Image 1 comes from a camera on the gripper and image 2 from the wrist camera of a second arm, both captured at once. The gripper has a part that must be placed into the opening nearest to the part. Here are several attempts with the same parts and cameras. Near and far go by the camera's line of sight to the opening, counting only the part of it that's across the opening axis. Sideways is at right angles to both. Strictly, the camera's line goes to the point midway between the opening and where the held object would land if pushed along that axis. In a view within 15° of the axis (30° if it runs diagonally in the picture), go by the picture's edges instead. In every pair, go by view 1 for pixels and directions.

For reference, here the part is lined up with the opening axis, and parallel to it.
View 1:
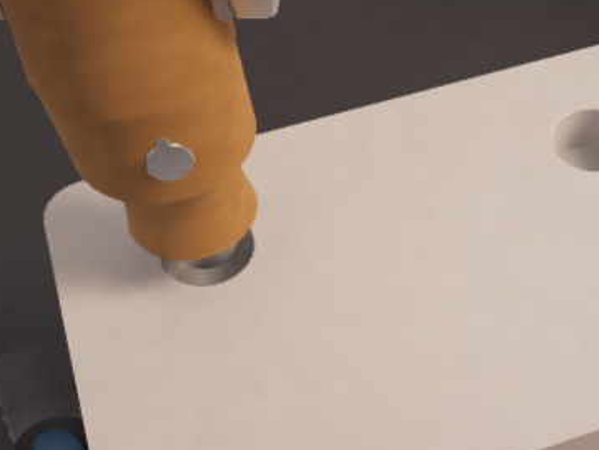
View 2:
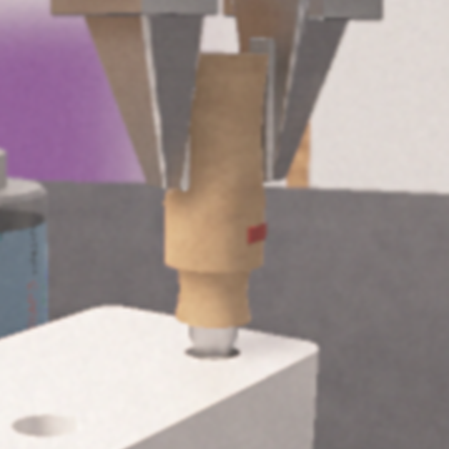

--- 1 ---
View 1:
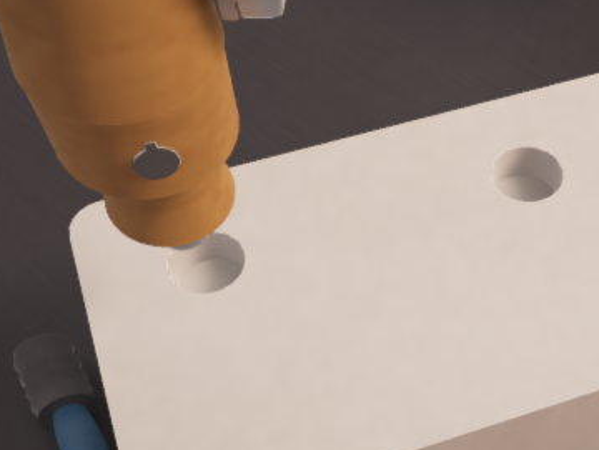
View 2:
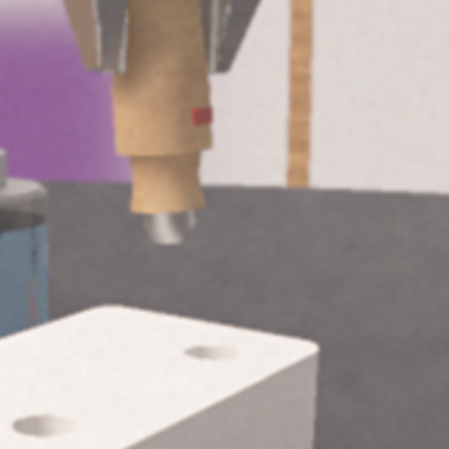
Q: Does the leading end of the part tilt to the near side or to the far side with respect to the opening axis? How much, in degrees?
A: far side, 4 deg
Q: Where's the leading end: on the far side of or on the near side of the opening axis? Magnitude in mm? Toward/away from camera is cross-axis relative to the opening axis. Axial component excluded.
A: near side, 11.6 mm
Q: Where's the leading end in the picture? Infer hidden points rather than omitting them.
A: (182, 227)
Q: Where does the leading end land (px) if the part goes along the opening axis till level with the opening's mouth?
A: (218, 321)

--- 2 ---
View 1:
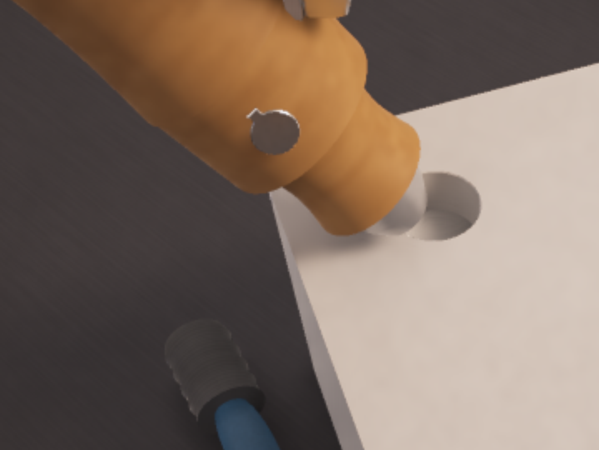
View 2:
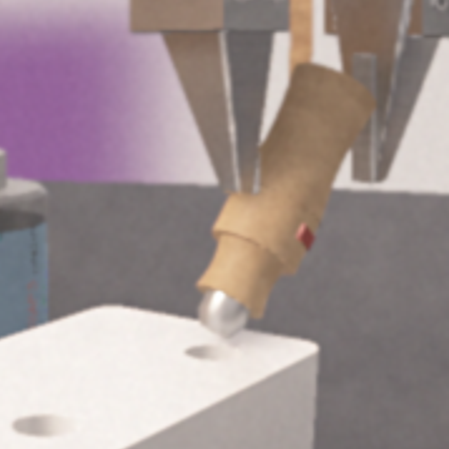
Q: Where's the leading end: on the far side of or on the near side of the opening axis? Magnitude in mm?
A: near side, 3.8 mm
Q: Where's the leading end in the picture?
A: (404, 211)
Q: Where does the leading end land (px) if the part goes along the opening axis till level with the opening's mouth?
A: (405, 228)

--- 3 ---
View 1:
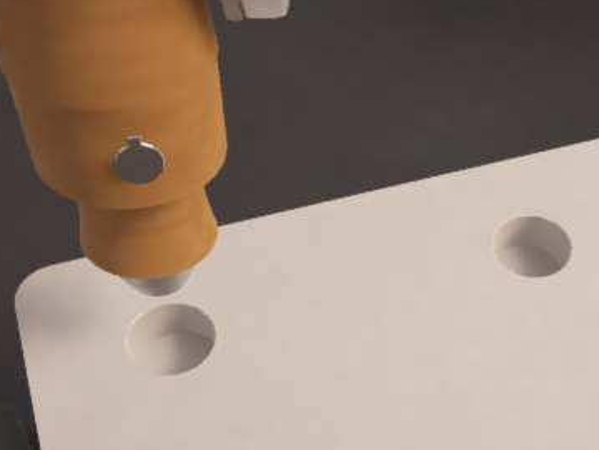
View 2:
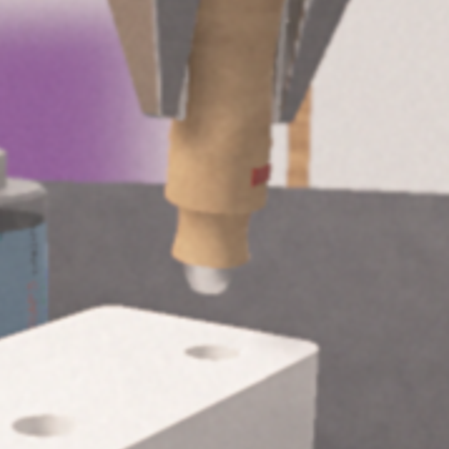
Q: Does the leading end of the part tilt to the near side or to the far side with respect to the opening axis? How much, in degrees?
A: near side, 7 deg
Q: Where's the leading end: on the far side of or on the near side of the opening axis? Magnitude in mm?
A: near side, 0.7 mm
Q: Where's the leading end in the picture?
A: (159, 276)
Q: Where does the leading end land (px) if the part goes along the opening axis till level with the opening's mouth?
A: (181, 339)

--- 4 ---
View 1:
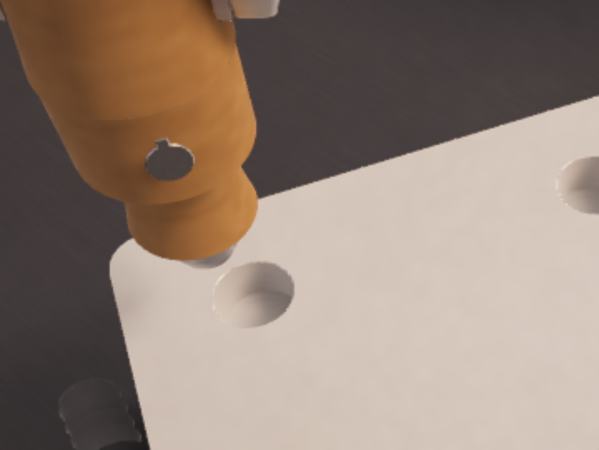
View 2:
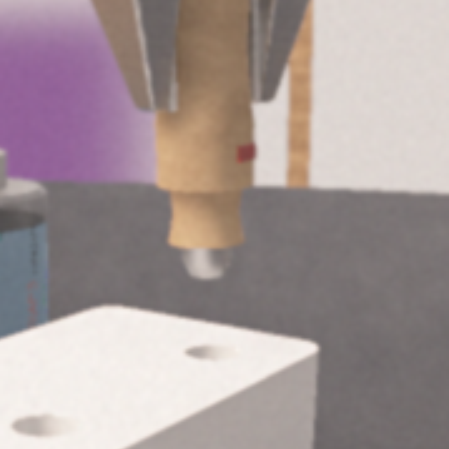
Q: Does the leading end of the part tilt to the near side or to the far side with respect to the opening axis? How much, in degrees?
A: far side, 1 deg
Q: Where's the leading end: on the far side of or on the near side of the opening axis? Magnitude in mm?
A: near side, 3.4 mm
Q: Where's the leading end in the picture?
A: (207, 247)
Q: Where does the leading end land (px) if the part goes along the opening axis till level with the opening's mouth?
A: (238, 318)

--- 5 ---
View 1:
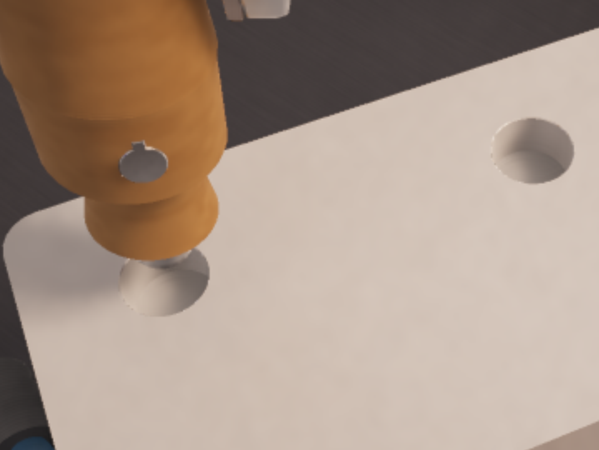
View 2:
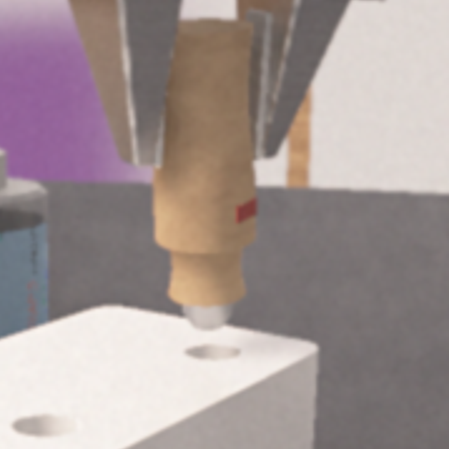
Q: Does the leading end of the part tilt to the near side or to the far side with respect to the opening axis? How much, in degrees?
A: near side, 1 deg
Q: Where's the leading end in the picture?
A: (162, 247)
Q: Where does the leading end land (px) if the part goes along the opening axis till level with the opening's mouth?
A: (176, 274)
